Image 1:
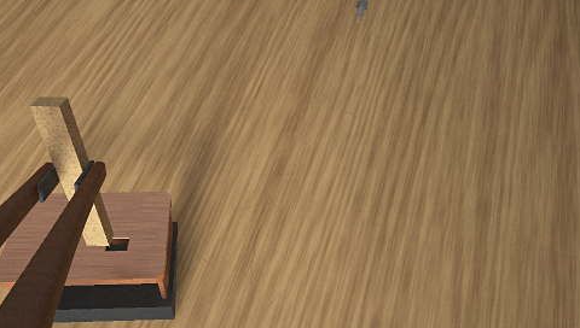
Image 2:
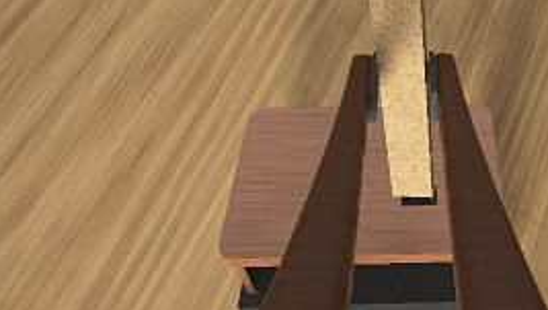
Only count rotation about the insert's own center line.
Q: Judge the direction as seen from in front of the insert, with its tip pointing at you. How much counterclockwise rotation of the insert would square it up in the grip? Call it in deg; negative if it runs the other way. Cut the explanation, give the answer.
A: -6

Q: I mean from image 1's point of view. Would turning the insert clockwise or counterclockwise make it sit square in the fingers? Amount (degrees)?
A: 6° counterclockwise

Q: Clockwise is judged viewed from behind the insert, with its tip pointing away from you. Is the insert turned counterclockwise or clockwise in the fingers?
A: Clockwise
